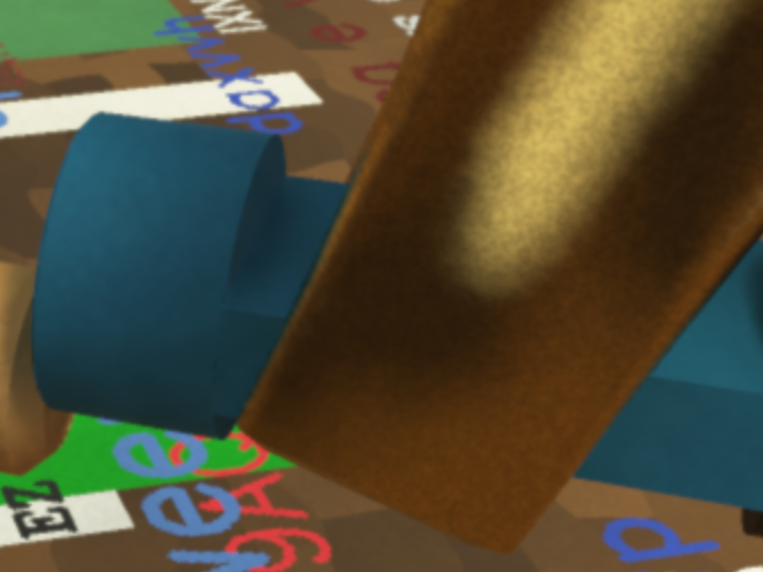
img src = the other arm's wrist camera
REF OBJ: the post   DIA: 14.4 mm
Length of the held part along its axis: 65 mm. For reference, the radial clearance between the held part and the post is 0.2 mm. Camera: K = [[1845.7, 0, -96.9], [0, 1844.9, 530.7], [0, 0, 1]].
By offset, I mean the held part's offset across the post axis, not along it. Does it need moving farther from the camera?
Yes.
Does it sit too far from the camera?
No.
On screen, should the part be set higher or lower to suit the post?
lower
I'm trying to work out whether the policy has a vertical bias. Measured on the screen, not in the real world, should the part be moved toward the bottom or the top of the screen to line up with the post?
Bottom
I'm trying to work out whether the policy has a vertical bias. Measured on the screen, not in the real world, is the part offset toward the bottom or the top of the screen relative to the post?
Top
